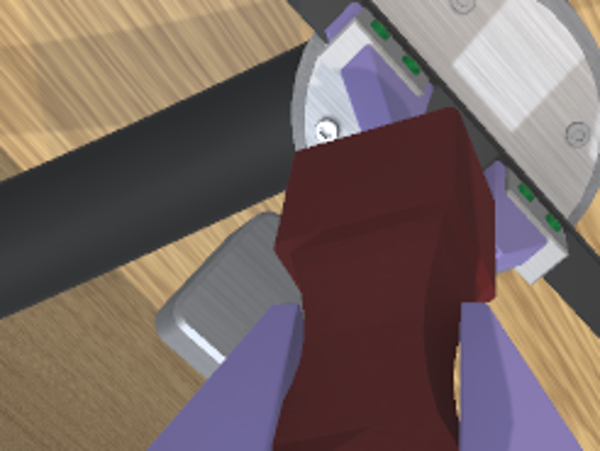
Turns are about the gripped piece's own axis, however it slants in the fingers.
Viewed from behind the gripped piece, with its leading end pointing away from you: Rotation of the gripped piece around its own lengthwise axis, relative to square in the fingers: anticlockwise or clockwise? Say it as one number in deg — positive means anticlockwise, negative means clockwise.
18
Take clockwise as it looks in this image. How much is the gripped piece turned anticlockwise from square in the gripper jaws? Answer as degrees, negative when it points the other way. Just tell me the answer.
18
